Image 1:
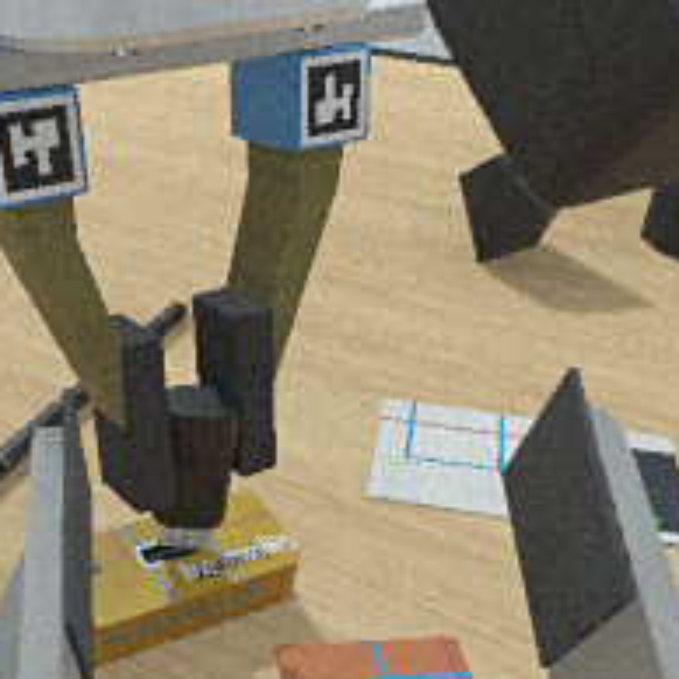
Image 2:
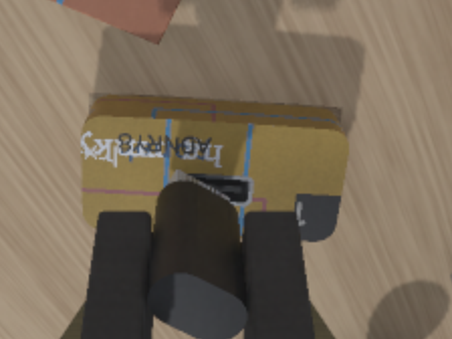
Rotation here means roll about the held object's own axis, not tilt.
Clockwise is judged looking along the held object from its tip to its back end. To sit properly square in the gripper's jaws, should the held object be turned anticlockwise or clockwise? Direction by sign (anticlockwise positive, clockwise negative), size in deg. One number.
-31

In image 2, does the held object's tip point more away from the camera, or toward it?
Away

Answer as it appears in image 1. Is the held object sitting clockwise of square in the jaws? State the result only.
Yes

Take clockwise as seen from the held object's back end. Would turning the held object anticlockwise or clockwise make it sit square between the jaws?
Anticlockwise

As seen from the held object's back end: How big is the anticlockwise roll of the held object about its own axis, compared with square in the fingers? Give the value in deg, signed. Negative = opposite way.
-31
